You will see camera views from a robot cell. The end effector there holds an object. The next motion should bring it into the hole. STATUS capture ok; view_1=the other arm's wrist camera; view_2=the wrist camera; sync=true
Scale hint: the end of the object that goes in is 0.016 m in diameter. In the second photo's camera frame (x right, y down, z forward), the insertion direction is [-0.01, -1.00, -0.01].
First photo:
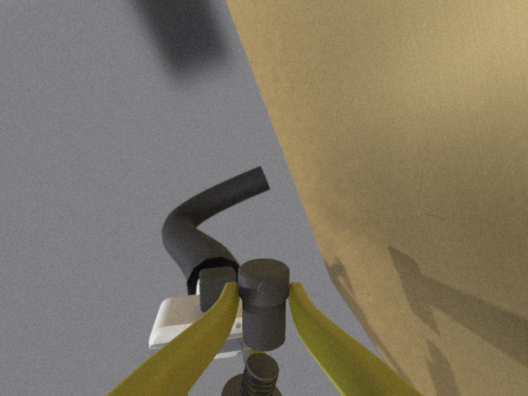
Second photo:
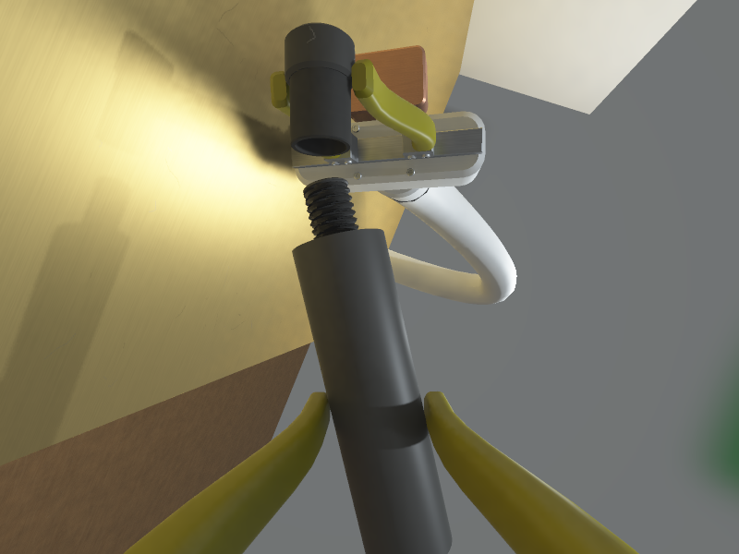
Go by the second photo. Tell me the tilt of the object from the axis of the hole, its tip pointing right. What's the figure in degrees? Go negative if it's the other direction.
-12
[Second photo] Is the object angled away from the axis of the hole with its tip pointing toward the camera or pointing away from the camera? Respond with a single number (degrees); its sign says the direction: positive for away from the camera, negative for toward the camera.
6
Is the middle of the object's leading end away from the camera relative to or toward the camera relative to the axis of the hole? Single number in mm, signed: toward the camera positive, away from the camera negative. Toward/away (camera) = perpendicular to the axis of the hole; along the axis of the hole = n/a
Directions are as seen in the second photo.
-2
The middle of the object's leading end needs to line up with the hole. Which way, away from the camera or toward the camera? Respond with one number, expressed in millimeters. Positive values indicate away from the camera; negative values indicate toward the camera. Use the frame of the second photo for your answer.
-2
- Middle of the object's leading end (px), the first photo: [263, 364]
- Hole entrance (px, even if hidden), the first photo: [264, 336]
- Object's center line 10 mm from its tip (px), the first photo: [258, 383]
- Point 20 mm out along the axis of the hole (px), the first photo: [264, 375]
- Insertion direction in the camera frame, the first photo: [0.00, -0.99, -0.14]
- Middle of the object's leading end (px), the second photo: [325, 186]
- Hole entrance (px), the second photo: [321, 147]
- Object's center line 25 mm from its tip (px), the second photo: [342, 258]
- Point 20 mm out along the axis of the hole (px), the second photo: [321, 208]
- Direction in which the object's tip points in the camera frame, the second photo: [-0.23, -0.97, 0.07]
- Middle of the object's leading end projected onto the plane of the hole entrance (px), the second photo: [324, 149]
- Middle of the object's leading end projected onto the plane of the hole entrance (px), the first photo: [263, 340]
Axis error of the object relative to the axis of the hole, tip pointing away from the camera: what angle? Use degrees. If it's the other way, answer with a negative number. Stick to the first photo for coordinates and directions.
-2
